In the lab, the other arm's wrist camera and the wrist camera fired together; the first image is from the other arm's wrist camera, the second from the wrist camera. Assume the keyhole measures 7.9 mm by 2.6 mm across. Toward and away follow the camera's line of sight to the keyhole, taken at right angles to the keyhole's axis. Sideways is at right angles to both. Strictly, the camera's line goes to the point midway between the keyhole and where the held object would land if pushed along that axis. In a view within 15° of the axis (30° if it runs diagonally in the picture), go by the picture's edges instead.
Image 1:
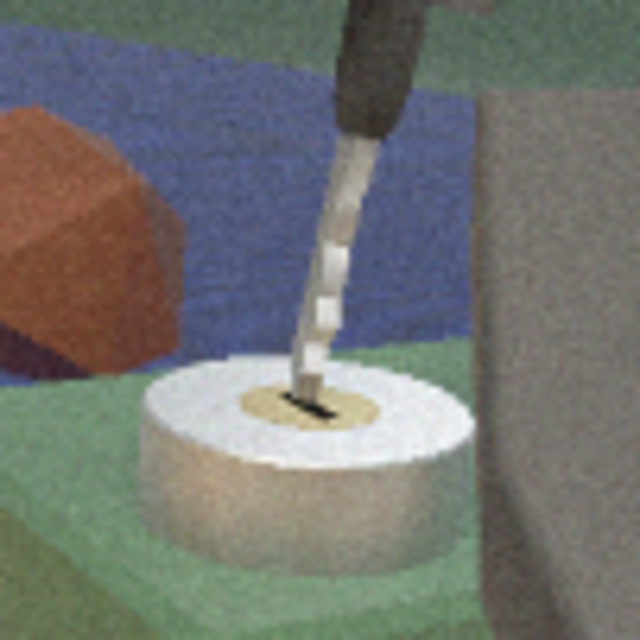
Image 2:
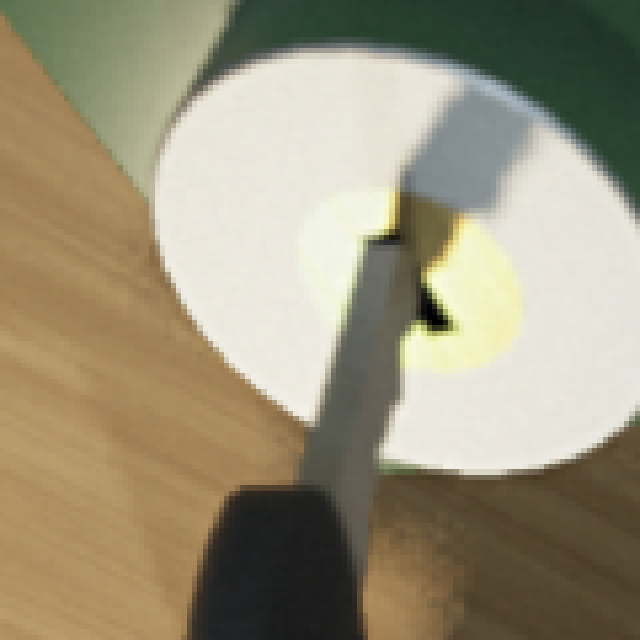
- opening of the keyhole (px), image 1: (309, 406)
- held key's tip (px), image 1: (302, 398)
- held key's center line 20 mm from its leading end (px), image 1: (347, 191)
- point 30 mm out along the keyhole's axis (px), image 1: (336, 91)
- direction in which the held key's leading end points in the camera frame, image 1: [-0.21, 0.97, 0.14]
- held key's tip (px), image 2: (397, 269)
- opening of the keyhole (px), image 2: (411, 284)
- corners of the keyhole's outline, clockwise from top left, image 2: (356, 235), (393, 226), (464, 330), (428, 339)
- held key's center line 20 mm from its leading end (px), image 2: (340, 496)
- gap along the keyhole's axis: 0 mm
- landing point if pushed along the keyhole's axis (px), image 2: (399, 265)
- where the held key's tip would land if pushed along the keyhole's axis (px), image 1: (302, 402)
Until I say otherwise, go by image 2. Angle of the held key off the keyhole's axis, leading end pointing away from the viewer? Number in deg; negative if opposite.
8
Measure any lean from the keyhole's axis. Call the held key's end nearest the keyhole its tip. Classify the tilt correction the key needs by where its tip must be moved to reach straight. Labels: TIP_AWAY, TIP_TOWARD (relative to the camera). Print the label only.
TIP_TOWARD
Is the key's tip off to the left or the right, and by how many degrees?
The left, 5°
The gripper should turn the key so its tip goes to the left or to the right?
So the tip goes to the right.
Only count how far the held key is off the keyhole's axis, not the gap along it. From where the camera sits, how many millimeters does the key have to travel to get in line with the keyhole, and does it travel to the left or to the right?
1 mm, to the right
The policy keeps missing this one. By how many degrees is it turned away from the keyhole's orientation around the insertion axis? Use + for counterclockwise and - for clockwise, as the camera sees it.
-23°
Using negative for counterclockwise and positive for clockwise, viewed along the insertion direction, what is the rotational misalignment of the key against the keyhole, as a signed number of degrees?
+23°
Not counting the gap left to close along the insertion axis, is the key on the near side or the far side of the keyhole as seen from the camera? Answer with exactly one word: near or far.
near
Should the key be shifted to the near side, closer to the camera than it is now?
No
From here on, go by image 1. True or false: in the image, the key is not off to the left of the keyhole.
False
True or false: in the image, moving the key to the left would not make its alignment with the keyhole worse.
False
